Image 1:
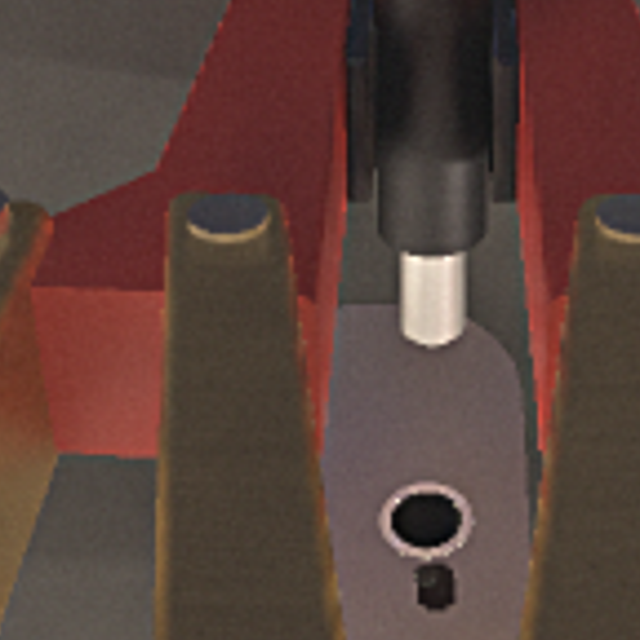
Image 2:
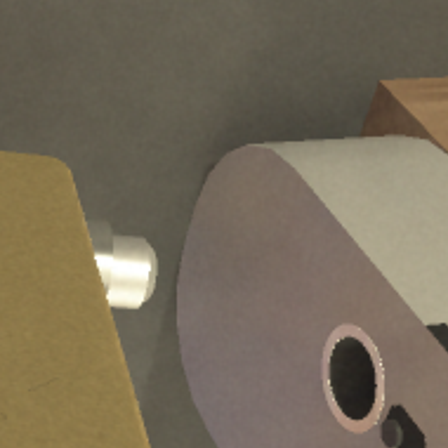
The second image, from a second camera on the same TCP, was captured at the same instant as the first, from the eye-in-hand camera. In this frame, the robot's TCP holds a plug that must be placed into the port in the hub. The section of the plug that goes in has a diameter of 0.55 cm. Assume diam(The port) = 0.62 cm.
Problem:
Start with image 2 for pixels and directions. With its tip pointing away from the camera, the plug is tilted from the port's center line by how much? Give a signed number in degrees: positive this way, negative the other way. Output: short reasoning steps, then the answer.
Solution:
If it were straight, the plug would be seen about 64° from end-on
It's seen about 74° from end-on
Its back end leans 74 - 64 = 10° farther from the camera, so its tip points closer to the camera
Answer: -10

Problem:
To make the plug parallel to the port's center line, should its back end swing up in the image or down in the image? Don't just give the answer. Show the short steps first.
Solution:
Tip at [149, 274]
10 mm back along its center line: [20, 261]
If it were straight, that would be at [27, 284]
The difference has a component of 24.2 px up in the image
At about 13.32 px/mm, that's 24.2 / 13.32 = 1.8 mm
Its back end leans asin(1.8 / 10) = 10° that way, so its tip points down in the image
Answer: down

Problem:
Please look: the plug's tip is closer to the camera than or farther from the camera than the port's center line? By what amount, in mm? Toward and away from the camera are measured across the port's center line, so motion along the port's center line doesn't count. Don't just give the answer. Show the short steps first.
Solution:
Image 2: tip at [149, 274], port at [352, 378]
Image 1: tip at [432, 332], port at [426, 519]
Let g be the gap along the axis, d the offset away from image 2's camera, and s the offset downward in image 2
s ≈ -9.1 mm
In image 2 it looks 13.8 mm out along the axis: 0.84 g + 0.54 d + 0.02 s = 13.8
In image 1 it looks 1.6 mm across the axis (right is positive): -0.63 d - 0.78 s = 1.6
Solving: g = 11.0 mm, d = 8.7 mm
Answer: farther, 8.7 mm

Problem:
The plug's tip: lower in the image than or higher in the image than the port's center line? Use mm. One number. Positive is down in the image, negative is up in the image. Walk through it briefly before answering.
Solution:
Tip at [149, 274], port at [352, 378]
Gap along the axis ≈ 11.0 mm
Pushed straight in, it lands at [276, 263]
Its miss has a component of 121.0 px up in the image
Scale that way ≈ 13.29 px/mm
Offset = 121.0 / 13.29 = 9.1 mm
Answer: -9.1

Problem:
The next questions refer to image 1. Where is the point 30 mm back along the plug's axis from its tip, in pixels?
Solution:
[432, 24]

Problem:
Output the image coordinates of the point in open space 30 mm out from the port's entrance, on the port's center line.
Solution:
[411, 299]

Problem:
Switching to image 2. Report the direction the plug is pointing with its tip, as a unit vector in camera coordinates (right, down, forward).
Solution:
[0.99, 0.10, 0.11]

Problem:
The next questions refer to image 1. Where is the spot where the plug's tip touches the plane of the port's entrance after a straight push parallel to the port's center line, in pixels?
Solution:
[436, 407]
